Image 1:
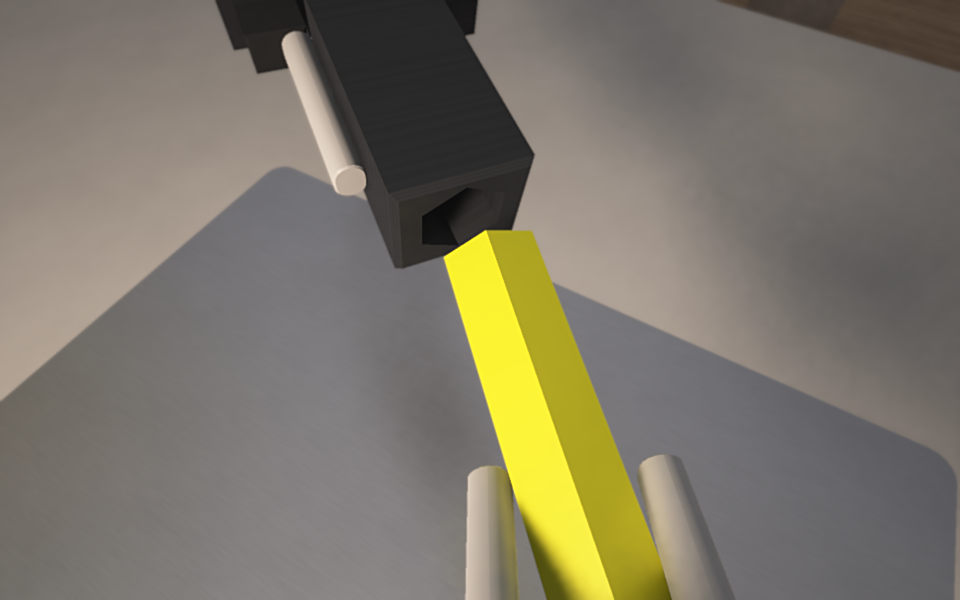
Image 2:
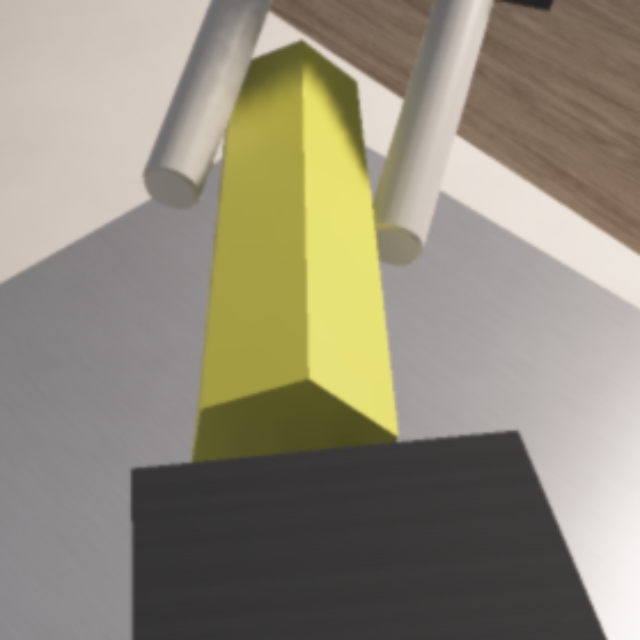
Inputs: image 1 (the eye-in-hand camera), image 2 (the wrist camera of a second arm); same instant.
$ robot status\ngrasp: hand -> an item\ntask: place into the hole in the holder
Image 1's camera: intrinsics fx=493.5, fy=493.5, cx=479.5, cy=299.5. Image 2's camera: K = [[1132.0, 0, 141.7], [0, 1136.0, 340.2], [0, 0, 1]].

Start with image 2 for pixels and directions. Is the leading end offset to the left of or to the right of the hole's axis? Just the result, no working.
Left

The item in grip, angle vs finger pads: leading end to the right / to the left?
Right

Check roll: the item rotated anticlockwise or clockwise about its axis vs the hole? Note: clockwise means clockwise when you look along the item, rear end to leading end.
Anticlockwise

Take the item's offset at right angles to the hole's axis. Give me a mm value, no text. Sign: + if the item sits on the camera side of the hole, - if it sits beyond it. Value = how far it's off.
1.0

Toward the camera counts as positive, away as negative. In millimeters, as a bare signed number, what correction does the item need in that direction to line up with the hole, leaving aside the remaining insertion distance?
-1.0

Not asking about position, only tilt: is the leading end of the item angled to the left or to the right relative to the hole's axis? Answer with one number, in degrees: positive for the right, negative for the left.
-7
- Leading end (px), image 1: (489, 255)
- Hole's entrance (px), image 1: (462, 219)
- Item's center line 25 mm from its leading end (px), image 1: (516, 333)
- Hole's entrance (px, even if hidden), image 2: (323, 551)
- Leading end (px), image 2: (289, 464)
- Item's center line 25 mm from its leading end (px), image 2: (289, 350)
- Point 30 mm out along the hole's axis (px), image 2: (293, 395)
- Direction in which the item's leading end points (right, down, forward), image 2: [-0.10, 0.60, -0.80]
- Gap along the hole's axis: 15.0 mm
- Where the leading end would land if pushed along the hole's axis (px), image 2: (304, 548)
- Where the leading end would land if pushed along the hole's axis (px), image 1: (469, 215)

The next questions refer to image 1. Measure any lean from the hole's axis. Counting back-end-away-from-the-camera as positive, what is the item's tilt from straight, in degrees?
-2 degrees

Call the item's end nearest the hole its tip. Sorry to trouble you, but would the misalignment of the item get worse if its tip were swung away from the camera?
Yes
